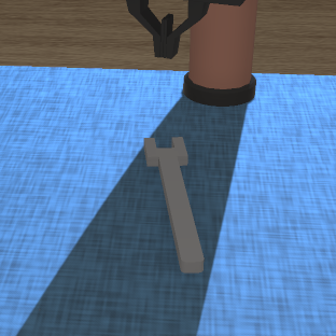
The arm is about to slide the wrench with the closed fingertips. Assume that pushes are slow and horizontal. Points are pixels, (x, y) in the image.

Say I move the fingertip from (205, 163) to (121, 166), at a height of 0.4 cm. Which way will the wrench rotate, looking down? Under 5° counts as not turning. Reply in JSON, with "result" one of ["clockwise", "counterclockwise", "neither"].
{"result": "counterclockwise"}
